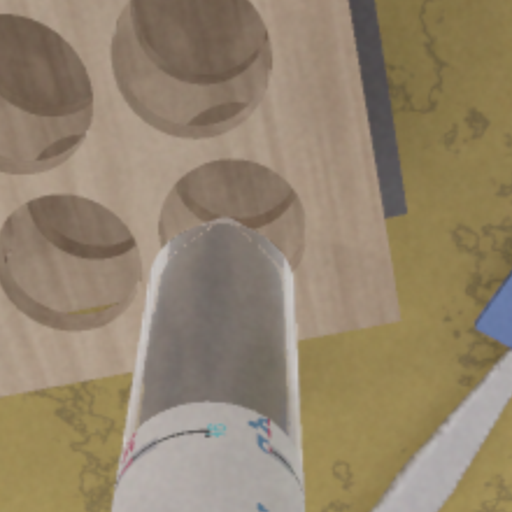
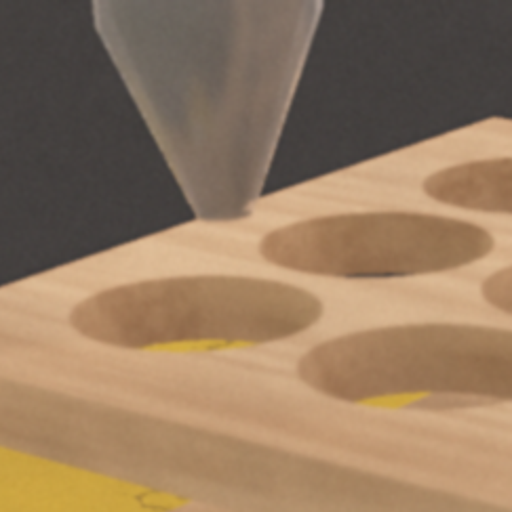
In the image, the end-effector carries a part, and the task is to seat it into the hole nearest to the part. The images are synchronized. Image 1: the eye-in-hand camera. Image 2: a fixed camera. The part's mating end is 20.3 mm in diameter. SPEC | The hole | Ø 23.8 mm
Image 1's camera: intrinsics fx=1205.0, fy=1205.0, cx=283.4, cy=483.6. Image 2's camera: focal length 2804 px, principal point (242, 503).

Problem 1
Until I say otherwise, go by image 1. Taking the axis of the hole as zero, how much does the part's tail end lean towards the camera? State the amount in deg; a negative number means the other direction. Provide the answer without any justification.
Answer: -4

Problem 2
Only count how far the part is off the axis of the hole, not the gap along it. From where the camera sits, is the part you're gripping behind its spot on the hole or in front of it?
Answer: In front

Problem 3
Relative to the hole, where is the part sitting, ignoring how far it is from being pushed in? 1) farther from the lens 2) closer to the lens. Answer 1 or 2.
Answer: 2

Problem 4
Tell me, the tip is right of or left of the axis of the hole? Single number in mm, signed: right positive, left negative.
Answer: -1.3

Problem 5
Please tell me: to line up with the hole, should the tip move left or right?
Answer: right
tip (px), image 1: (224, 233)
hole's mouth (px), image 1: (233, 232)
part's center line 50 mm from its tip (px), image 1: (214, 418)
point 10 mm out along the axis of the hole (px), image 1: (231, 256)
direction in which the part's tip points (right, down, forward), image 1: [-0.01, -0.60, 0.80]
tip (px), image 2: (225, 215)
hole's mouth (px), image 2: (196, 312)
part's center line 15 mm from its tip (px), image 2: (211, 51)
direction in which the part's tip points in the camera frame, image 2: [0.08, 0.95, 0.31]
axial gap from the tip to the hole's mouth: 9.9 mm
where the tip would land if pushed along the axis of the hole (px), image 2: (229, 318)
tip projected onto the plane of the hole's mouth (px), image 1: (226, 209)
